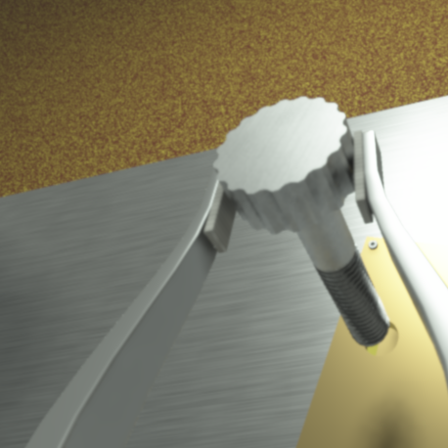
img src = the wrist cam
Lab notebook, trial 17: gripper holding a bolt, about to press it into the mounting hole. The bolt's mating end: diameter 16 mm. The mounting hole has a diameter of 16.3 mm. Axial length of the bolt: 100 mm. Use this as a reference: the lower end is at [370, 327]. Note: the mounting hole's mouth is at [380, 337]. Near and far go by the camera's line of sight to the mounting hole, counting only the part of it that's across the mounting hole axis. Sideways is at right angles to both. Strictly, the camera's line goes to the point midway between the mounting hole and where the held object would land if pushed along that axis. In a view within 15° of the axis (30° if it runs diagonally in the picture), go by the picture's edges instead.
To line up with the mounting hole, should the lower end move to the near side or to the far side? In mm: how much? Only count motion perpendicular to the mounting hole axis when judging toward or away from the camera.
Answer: Far side, 11 mm
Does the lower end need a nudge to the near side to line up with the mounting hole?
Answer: No
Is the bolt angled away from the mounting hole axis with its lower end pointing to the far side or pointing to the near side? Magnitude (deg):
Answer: 0 deg
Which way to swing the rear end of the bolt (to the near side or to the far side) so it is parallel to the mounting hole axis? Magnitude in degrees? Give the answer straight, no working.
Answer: 0 deg
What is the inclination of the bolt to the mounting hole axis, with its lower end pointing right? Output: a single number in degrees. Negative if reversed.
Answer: 0
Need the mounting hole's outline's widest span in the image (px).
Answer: 38 px
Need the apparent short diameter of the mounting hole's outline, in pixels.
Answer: 34 px
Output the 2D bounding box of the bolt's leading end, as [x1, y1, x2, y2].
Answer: [352, 310, 388, 346]
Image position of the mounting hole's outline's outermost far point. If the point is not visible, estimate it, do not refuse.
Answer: [373, 321]
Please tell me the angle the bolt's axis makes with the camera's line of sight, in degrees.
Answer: 31 deg
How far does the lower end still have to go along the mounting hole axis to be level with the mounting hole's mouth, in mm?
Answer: 28 mm
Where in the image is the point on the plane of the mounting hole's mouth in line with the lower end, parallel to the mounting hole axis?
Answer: [387, 361]
